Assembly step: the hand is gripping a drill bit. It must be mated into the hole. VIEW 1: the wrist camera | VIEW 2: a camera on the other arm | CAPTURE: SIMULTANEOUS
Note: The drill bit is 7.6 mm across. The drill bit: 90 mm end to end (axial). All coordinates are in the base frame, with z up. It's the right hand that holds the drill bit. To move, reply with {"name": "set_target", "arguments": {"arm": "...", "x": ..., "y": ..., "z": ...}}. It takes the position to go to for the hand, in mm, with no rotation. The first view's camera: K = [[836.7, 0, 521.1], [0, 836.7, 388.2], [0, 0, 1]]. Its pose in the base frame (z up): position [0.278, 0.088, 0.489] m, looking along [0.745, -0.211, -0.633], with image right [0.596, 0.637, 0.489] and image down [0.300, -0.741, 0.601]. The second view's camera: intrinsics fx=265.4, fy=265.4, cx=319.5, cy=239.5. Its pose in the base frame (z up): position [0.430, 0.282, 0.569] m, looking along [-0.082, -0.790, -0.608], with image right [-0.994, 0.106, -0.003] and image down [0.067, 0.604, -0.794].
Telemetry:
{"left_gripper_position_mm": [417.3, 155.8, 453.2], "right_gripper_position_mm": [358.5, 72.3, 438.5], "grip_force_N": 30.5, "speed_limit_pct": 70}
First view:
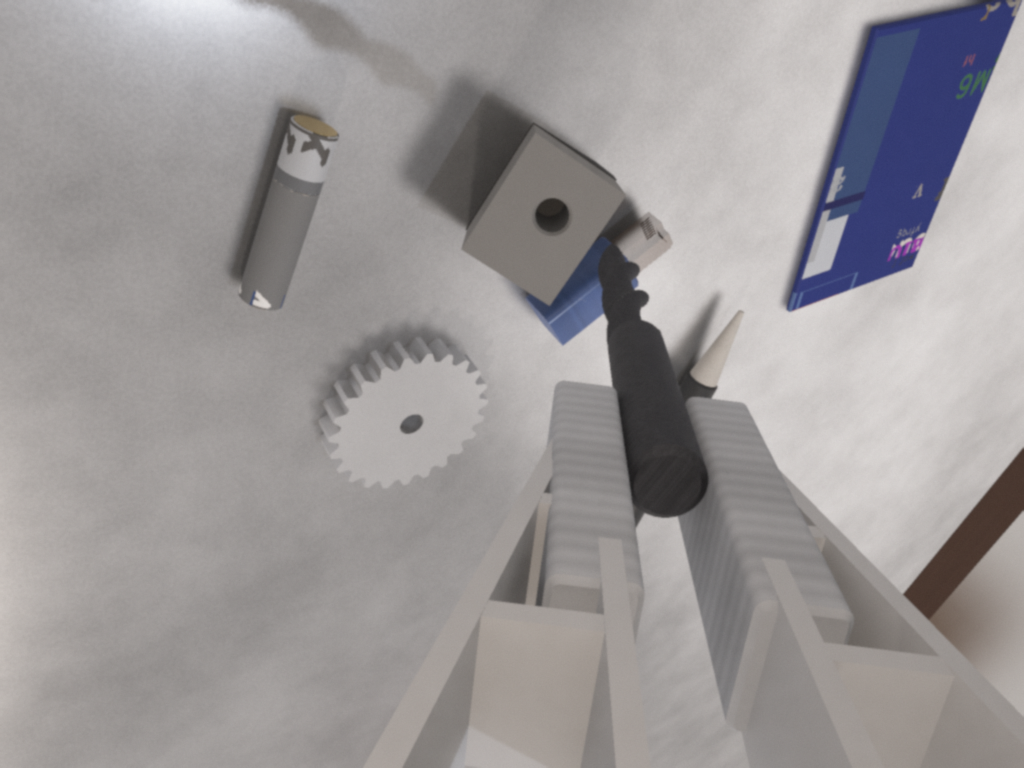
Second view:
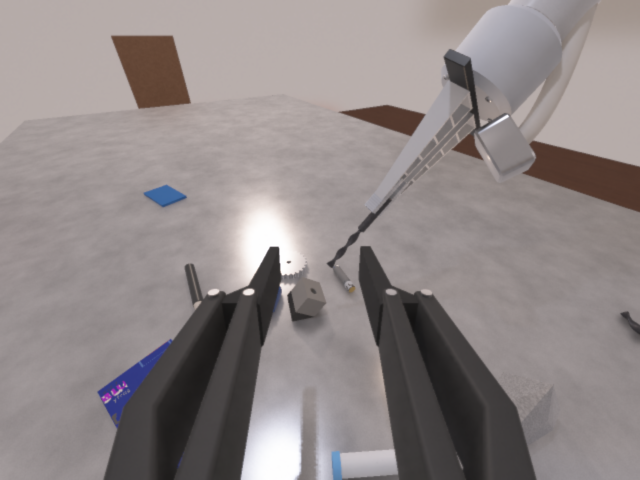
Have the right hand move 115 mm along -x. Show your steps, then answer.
Now at [358.5, 72.3, 438.5]
Move by [-115.0, 0.0, 0.0]
x: 358.5 - 115.0 = 243.5
y: 72.3 + 0.0 = 72.3
z: 438.5 + 0.0 = 438.5
So: {"name": "set_target", "arguments": {"arm": "right", "x": 243.5, "y": 72.3, "z": 438.5}}
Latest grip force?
30.5 N
